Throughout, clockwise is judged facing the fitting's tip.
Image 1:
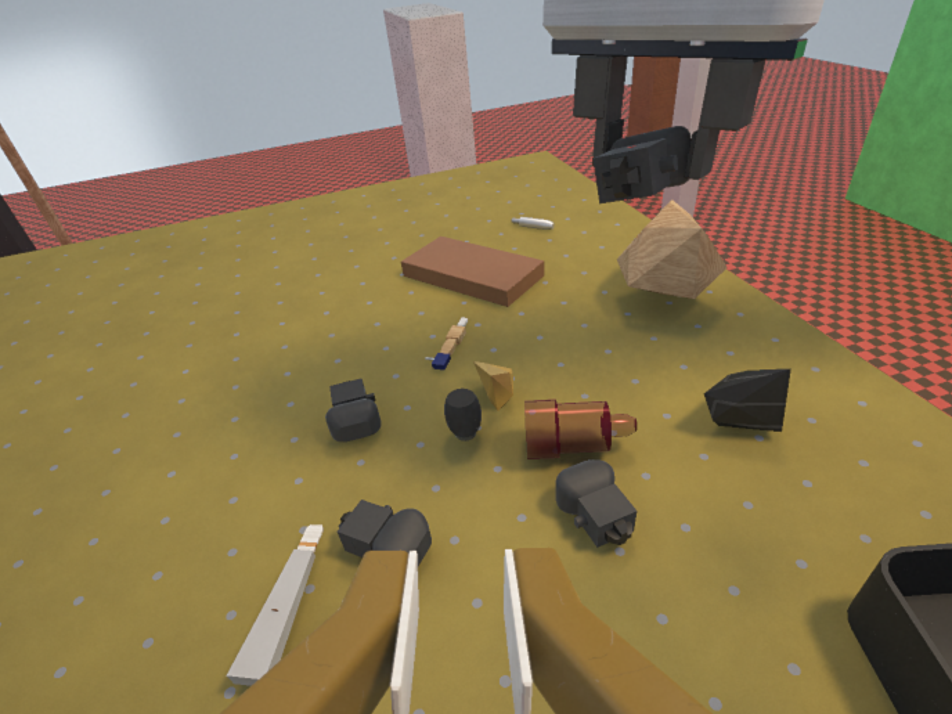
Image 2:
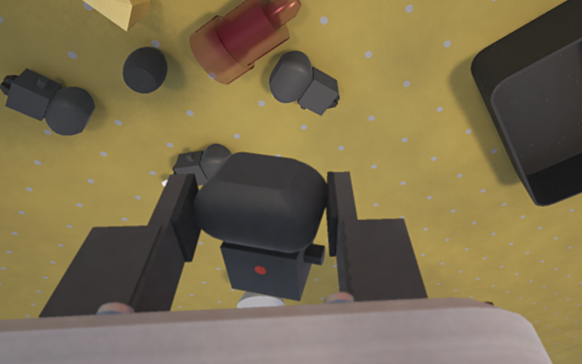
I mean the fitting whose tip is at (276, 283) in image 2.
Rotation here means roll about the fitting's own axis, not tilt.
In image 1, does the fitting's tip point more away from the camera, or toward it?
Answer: toward
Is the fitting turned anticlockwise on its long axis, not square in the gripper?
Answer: yes
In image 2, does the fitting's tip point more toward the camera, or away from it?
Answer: away
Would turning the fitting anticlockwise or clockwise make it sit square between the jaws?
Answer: clockwise
